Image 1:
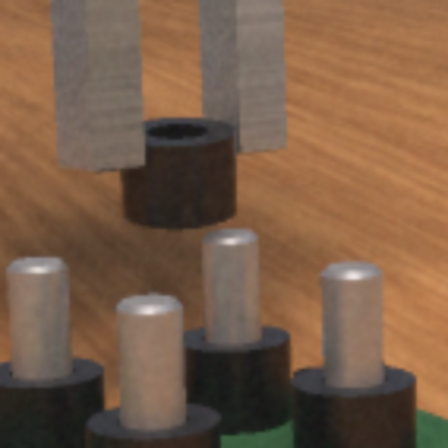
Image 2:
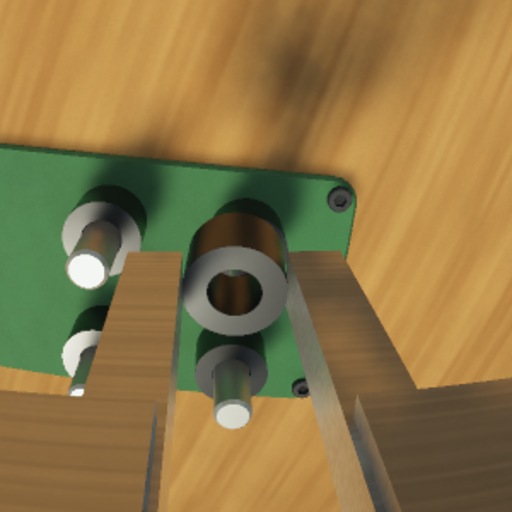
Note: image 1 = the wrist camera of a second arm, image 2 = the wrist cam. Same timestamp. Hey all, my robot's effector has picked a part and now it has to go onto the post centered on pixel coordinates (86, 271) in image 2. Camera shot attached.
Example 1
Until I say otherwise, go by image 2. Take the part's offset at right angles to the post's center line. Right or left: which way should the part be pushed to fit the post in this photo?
It should be pushed to the left.
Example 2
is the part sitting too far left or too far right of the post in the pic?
too far right
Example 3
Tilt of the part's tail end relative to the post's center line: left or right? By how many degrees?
2° left
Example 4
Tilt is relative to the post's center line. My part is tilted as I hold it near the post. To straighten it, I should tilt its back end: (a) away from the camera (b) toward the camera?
b
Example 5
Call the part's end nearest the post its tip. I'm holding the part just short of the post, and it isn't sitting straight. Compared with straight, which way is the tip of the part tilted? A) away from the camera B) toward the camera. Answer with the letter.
B
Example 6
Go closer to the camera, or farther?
Farther.
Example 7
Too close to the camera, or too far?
Too close.
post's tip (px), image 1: (37, 261)
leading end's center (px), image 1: (179, 213)
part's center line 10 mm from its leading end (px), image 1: (178, 156)
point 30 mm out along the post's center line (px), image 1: (27, 72)
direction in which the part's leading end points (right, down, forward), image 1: [0.00, 0.96, 0.29]
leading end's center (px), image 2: (236, 255)
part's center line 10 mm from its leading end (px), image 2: (235, 281)
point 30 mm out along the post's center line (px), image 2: (52, 345)
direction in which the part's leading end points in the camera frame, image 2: [0.07, -0.33, 0.94]
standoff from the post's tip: 2.8 mm
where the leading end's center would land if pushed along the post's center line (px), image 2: (235, 249)
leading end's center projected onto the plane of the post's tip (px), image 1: (180, 229)
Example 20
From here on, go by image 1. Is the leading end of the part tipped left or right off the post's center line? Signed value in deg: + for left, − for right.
0
